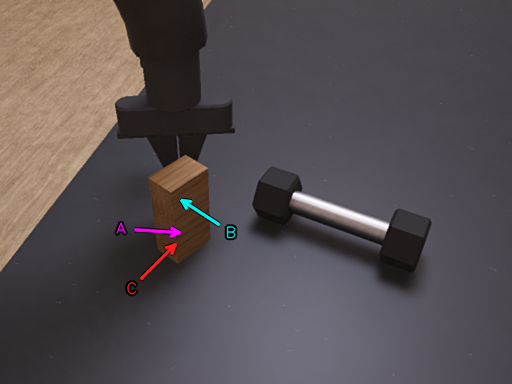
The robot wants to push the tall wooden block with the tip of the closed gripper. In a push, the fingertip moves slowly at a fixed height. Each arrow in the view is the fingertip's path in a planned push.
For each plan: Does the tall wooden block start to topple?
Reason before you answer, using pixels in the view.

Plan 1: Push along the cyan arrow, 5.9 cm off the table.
Center of mass: [181, 210]
Path: [218, 224] to [181, 200]
The push is 5.9 cm up, and the edge of the base is 1.5 cm past the center of mass.
Tipping takes table friction over about 0.3, and most tables have more.
Answer: Yes.
